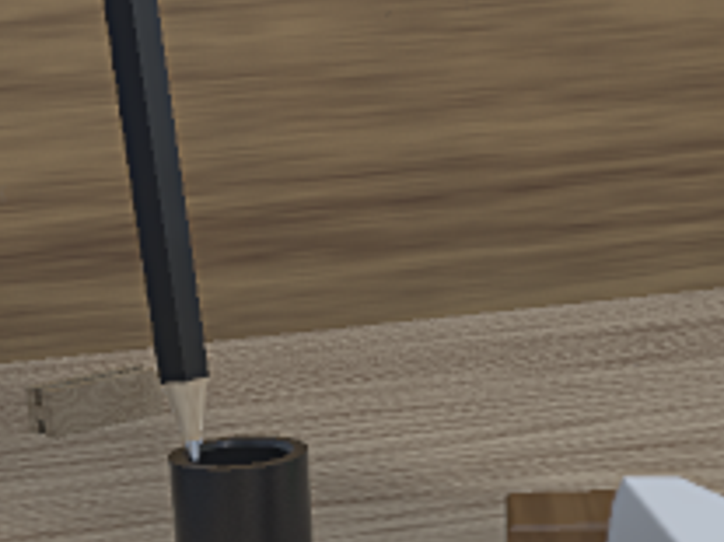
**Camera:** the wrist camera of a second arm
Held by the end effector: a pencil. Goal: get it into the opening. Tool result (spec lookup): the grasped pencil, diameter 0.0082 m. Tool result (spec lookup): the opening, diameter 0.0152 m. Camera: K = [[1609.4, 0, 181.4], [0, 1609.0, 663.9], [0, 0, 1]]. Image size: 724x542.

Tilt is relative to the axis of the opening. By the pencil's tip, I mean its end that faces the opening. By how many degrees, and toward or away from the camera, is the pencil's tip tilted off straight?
3 degrees, toward the camera.
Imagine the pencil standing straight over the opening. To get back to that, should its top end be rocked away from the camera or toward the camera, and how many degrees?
Toward the camera, 3 degrees.
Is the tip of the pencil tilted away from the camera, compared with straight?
No
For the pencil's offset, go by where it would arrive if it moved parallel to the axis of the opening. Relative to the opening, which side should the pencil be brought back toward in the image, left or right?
Right
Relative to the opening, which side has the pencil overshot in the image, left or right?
Left
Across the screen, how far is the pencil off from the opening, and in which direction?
6 mm to the left
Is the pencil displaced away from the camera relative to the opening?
No
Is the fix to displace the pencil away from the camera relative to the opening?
Yes
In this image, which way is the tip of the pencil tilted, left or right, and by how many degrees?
Right, 4 degrees
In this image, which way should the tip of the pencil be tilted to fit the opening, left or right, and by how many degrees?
Left, 4 degrees
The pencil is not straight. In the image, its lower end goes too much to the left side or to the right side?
right
